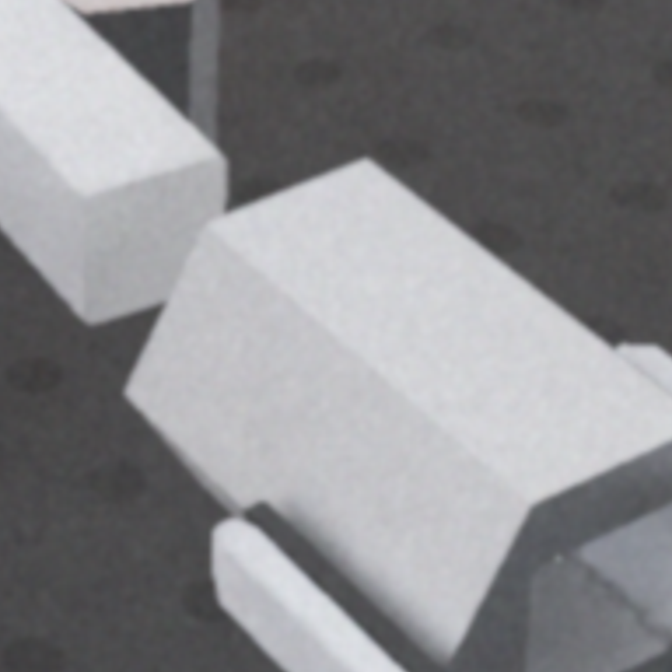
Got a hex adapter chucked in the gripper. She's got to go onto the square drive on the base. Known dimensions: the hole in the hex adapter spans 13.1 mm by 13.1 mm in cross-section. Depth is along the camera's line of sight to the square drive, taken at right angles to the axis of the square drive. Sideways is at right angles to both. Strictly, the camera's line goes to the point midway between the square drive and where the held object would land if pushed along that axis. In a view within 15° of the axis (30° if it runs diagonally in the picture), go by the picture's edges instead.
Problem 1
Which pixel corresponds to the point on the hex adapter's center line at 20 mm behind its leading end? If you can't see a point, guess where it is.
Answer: (458, 477)
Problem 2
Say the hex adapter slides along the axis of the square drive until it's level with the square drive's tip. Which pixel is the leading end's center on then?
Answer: (155, 195)
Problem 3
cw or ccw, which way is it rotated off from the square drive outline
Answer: ccw
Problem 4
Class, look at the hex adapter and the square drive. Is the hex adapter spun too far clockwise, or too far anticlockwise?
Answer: anticlockwise
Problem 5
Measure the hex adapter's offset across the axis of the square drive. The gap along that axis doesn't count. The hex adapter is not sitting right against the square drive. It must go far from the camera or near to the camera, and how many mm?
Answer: Far from the camera, by 4 mm.
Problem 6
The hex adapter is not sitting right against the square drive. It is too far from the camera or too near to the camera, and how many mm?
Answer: Too near to the camera, by 4 mm.
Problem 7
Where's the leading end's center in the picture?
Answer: (282, 323)
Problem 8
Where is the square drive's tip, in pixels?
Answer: (154, 240)
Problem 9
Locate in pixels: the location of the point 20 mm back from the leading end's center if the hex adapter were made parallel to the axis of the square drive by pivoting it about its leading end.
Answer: (440, 483)
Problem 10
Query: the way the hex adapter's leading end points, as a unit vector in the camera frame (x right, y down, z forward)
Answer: [-0.46, -0.41, 0.79]
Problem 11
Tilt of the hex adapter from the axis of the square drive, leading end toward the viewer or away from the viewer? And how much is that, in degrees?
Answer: 3° toward
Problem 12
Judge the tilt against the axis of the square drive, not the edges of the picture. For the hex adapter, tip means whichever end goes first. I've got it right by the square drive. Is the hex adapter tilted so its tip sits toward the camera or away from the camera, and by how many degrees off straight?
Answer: Tip toward the camera, 3°
